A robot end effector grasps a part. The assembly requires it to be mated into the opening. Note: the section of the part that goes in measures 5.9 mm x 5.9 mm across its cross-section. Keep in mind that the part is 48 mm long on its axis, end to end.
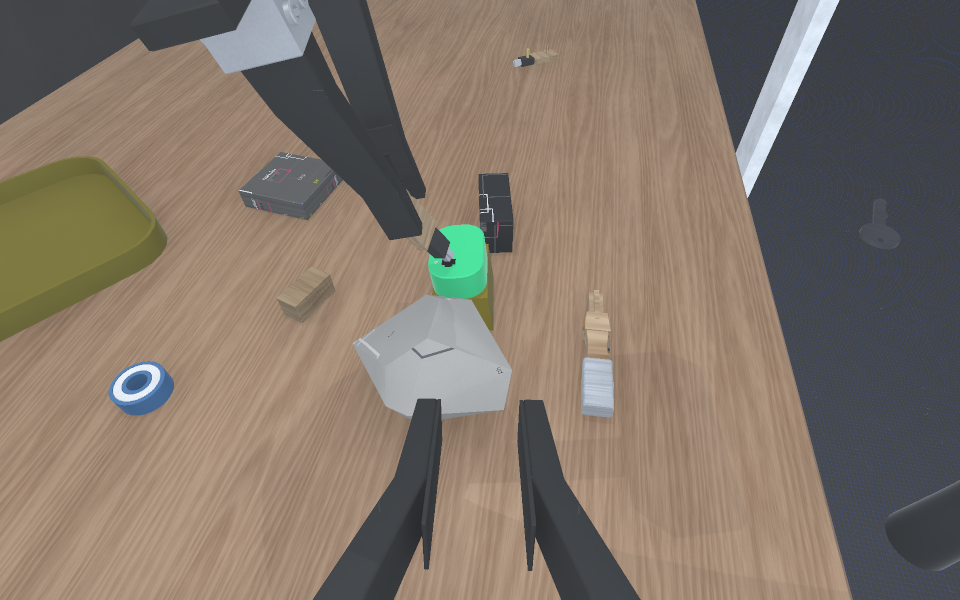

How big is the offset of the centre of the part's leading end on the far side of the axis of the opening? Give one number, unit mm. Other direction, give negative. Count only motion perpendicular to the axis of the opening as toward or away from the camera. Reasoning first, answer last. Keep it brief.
Leading end at [449, 256], opening at [448, 261]
Gap along the axis ≈ 4.2 mm
Pushed straight in, it lands at [450, 262]
Its miss has a component of 1.2 px to the near side
Scale that way ≈ 1.33 px/mm
Offset = 1.2 / 1.33 = 0.9 mm
Answer: -0.9
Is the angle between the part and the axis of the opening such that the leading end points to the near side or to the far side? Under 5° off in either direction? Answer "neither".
far side
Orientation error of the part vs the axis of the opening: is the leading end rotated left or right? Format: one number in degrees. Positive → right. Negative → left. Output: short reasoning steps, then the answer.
Leading end at [449, 256]
20 mm back along its center line: [428, 236]
If it were straight, that would be at [442, 226]
The difference has a component of 16.3 px left
At about 2.1 px/mm, that's 16.3 / 2.1 = 7.8 mm
Its rear end leans asin(7.8 / 20) = 23° that way, so its leading end points right
Answer: 23
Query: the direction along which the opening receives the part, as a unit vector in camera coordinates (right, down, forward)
[0.11, 0.66, 0.74]
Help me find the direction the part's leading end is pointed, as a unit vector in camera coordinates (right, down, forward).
[0.46, 0.43, 0.78]
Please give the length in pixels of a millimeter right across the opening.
1.9
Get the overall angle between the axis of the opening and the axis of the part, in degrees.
24°
